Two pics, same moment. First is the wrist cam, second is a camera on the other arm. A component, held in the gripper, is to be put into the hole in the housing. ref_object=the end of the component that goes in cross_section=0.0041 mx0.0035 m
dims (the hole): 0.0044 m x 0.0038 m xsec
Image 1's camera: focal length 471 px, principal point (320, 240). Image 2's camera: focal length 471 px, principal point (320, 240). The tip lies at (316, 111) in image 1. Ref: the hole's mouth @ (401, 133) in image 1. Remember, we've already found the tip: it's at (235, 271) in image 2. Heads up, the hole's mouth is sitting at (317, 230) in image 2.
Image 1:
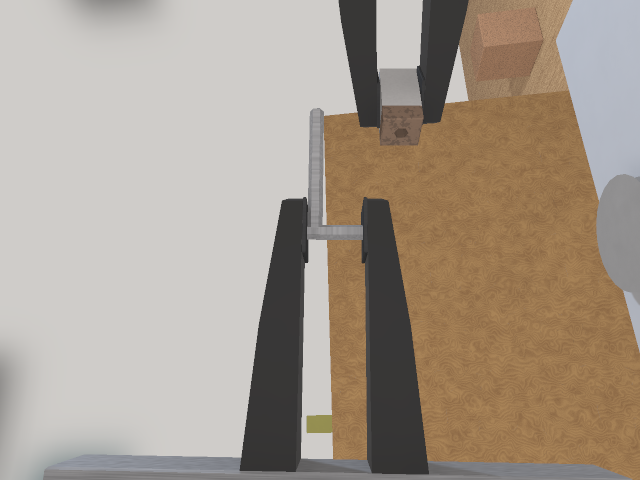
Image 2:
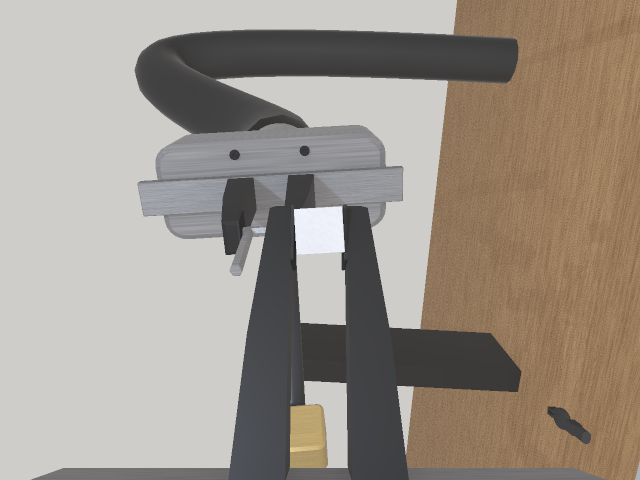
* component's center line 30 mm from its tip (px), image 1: (315, 210)
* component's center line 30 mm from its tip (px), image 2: (246, 237)
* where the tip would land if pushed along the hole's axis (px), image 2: (234, 271)
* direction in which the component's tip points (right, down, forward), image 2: [0.03, 0.34, -0.94]
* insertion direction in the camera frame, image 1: [0.03, -0.83, 0.56]
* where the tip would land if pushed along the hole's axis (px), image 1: (317, 105)
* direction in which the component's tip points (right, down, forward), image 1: [0.01, -0.96, 0.26]

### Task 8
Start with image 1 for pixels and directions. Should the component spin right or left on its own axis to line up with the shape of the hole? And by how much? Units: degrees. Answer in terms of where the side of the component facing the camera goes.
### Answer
0°
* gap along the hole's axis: 2 mm
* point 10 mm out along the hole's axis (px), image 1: (403, 156)

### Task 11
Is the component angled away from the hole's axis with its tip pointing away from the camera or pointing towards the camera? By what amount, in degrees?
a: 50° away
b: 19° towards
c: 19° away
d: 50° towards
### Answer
b

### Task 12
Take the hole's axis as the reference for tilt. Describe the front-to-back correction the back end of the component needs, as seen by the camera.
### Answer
Leaning toward the camera
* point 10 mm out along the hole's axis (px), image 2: (317, 230)

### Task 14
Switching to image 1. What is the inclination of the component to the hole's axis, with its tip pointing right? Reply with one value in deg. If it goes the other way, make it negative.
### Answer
1

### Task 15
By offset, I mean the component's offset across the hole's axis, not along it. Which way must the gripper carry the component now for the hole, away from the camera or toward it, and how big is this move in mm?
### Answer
Away from the camera, 12 mm.

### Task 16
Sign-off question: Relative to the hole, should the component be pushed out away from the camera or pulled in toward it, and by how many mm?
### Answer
Out away from the camera, 12 mm

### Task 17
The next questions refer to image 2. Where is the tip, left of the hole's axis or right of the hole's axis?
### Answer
left

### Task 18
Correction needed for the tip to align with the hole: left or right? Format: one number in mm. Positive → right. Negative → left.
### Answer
25
